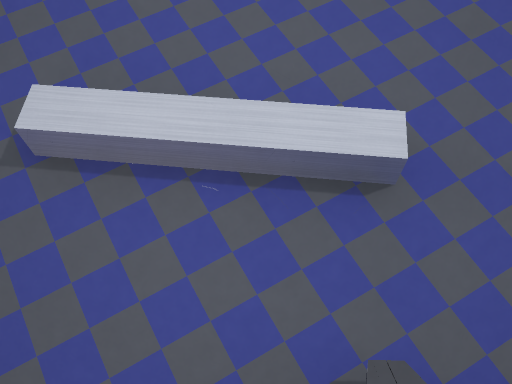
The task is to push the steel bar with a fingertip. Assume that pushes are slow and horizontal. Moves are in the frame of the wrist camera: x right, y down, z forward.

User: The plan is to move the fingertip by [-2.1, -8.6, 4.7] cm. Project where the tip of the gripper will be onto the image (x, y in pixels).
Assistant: [288, 73]

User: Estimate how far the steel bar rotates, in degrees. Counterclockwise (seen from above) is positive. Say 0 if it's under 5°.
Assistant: 32
